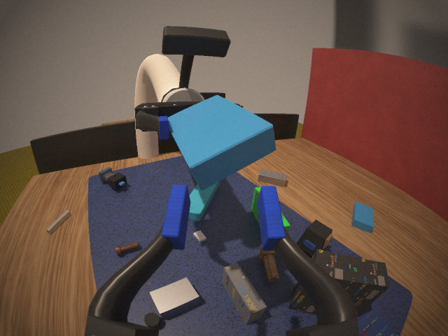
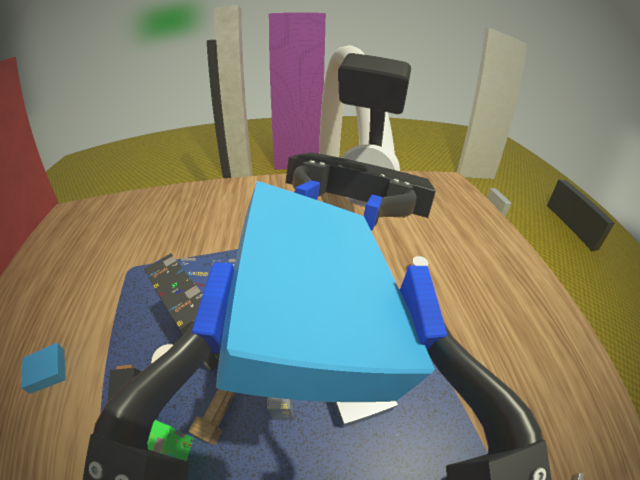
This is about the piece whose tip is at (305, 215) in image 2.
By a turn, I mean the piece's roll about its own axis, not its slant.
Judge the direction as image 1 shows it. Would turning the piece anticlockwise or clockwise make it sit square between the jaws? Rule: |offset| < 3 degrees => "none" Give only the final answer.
Clockwise
